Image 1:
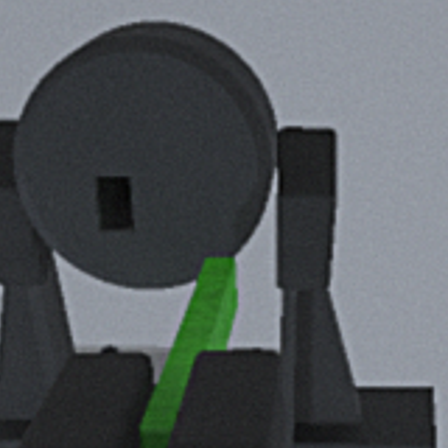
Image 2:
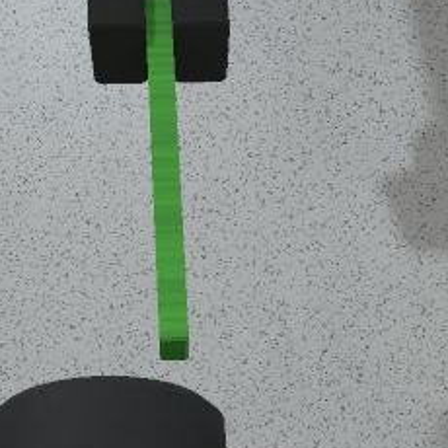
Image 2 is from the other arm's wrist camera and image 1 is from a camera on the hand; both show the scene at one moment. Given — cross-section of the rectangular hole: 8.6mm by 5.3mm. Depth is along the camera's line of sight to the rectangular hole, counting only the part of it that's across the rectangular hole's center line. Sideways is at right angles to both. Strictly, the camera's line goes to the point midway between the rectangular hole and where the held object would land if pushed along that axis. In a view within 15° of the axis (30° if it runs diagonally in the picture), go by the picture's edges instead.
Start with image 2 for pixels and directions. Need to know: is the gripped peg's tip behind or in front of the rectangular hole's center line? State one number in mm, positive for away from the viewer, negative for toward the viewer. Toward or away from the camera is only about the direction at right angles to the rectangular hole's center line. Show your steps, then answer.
Image 2: tip at (174, 350), rectangular hole at (77, 407)
Image 1: tip at (222, 281), rectangular hole at (115, 203)
Let g be the gap along the axis, d the offset away from image 2's camera, and s the offset to the right in image 2
s ≈ 16.3 mm
In image 2 it looks 8.9 mm out along the axis: 0.93 g - 0.36 d + 0.02 s = 8.9
In image 1 it looks 20.7 mm across the axis (right is positive): -0.65 d + 0.76 s = 20.7
Solving: g = 4.3 mm, d = -12.8 mm
=> -12.8

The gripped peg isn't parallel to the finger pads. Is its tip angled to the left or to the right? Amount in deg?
0°

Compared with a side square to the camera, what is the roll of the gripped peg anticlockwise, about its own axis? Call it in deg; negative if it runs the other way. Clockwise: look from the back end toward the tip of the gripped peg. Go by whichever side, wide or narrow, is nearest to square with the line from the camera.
+1

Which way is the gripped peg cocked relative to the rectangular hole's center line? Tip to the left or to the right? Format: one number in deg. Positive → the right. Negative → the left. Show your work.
Tip at (174, 350)
50 mm back along its center line: (162, 98)
If it were straight, that would be at (161, 95)
The difference has a component of 0.5 px to the right
At about 5.61 px/mm, that's 0.5 / 5.61 = 0.1 mm
Its back end leans asin(0.1 / 50) = 0° that way
=> 0
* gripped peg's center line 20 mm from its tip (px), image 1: (210, 318)
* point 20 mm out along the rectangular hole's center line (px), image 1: (93, 235)
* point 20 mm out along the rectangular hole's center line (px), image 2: (75, 301)
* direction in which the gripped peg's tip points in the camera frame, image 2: [0.07, 0.93, -0.35]
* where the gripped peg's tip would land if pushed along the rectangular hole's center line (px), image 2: (175, 375)
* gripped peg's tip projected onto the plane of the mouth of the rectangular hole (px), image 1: (224, 273)

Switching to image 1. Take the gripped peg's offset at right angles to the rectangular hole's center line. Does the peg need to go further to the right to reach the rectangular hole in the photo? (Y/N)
N
